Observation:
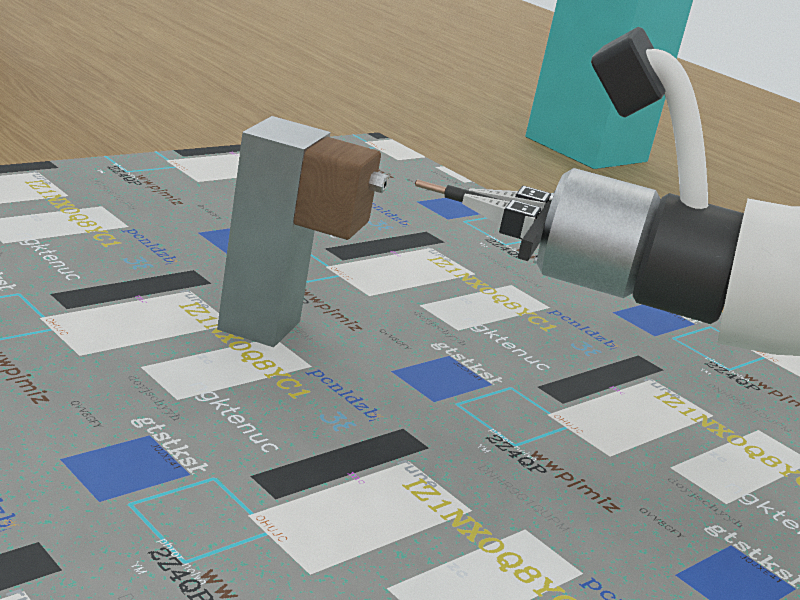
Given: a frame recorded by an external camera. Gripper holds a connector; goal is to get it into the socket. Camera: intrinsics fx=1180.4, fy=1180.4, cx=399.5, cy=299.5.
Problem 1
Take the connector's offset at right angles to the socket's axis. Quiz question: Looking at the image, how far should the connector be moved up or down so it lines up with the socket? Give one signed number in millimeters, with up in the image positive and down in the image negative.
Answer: -5.5 mm
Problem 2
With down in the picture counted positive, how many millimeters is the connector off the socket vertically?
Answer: -5.5 mm
